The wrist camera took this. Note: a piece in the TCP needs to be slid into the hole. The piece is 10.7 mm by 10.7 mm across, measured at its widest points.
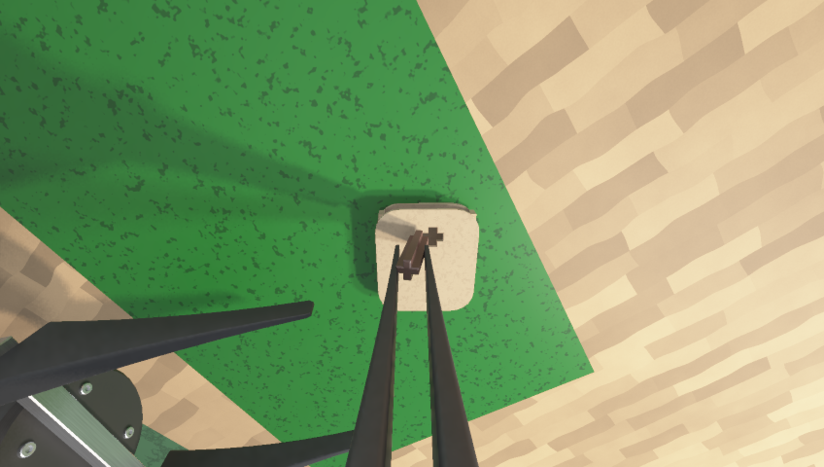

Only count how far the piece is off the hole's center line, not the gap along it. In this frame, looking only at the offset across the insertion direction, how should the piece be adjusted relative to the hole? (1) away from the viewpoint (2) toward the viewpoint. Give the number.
1
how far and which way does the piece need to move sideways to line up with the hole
7 mm right
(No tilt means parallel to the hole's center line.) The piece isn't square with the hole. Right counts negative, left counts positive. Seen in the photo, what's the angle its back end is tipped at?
11°
